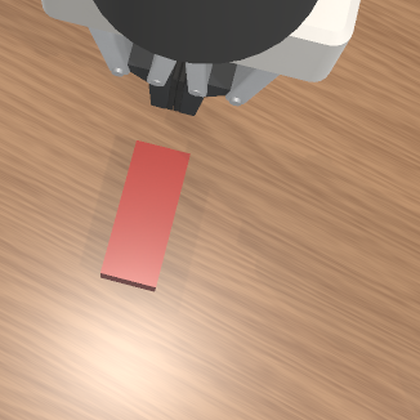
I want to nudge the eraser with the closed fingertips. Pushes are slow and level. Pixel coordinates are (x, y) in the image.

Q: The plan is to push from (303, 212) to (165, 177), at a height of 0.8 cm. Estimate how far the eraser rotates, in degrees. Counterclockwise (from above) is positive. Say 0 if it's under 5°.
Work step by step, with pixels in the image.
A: In the image, it goes mostly left.
The center of mass is at (145, 215).
The push's line passes above the center of mass.
Pushing left, above the center of mass, turns it counterclockwise.
Answer: 30
